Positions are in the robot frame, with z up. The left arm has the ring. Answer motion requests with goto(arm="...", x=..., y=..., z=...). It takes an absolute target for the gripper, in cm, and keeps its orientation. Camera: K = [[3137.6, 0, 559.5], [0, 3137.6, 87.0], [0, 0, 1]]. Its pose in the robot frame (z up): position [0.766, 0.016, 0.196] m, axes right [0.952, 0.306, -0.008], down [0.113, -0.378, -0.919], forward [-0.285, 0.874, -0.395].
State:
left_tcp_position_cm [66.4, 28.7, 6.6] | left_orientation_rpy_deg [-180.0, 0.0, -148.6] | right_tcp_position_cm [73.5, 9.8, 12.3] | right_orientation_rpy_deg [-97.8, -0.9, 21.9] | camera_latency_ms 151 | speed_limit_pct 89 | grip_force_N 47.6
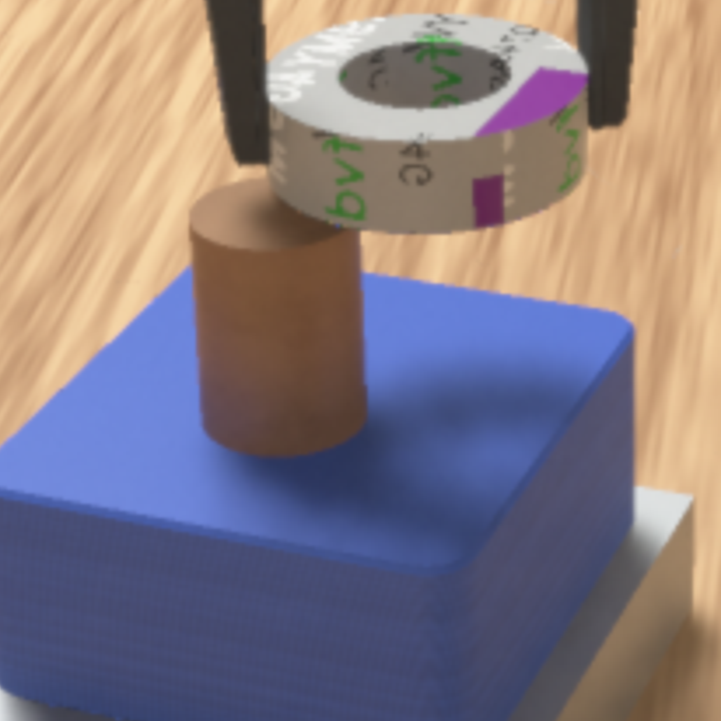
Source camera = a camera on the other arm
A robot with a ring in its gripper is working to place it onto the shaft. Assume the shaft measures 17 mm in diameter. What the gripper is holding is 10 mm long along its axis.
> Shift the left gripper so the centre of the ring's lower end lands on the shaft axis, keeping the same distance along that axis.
goto(arm="left", x=65.2, y=27.4, z=6.6)
